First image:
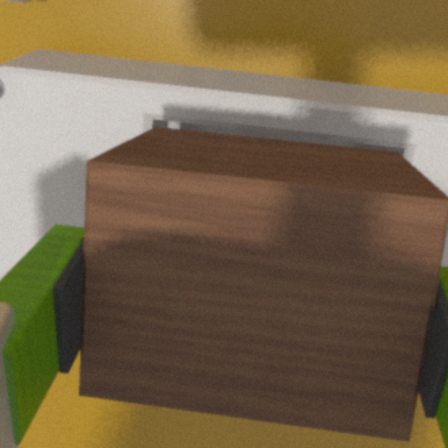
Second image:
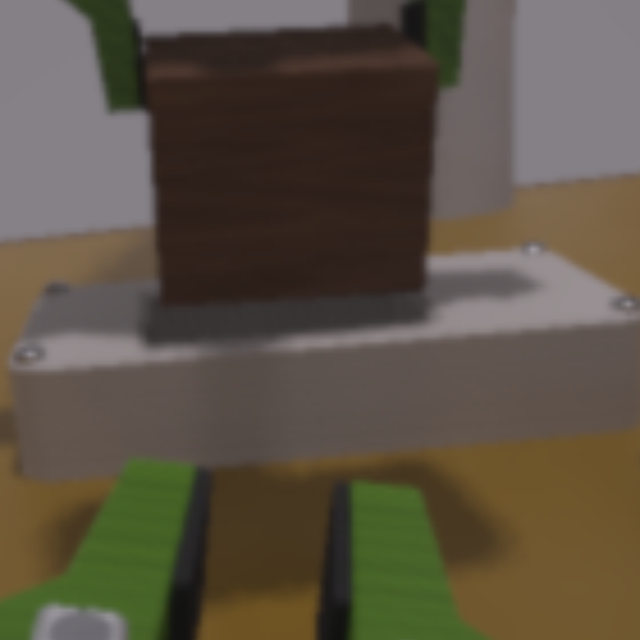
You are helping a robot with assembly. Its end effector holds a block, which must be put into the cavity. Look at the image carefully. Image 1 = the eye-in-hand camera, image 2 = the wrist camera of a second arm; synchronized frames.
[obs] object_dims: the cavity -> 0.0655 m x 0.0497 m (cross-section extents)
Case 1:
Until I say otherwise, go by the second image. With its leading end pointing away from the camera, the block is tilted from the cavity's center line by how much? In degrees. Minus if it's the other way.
10

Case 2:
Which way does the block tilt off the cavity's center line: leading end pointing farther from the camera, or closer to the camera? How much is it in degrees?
Farther, 10°

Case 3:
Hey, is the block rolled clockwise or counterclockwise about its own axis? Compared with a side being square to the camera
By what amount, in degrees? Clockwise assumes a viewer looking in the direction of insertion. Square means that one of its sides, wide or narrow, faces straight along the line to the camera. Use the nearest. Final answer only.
Counterclockwise, 7°

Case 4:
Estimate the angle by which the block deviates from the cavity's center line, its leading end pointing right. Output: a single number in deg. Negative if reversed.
-3

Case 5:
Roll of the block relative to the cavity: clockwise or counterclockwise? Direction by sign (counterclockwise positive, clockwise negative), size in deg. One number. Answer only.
1

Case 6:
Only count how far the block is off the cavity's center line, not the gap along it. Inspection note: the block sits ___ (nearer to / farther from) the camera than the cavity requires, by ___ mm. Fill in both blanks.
Nearer to, 5 mm

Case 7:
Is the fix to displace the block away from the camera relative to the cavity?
Yes

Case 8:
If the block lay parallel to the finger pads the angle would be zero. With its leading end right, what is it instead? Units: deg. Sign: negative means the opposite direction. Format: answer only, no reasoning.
-1
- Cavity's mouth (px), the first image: (266, 223)
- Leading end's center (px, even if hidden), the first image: (265, 223)
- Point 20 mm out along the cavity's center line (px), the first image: (263, 260)
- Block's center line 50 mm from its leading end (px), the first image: (252, 306)
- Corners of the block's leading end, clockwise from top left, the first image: (159, 130), (393, 154), (368, 313), (149, 286)
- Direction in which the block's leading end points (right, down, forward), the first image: [0.10, -0.22, 0.97]
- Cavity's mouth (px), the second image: (280, 303)
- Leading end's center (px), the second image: (281, 264)
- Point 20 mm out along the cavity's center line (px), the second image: (275, 222)
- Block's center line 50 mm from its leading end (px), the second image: (280, 48)
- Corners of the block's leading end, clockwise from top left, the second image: (158, 240), (381, 227), (421, 291), (164, 307)
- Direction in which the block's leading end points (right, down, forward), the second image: [0.03, 0.89, 0.46]
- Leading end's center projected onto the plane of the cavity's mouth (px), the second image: (284, 309)
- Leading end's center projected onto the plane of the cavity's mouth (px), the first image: (267, 205)

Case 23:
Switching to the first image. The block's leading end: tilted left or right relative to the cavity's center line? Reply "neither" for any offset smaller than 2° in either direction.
neither
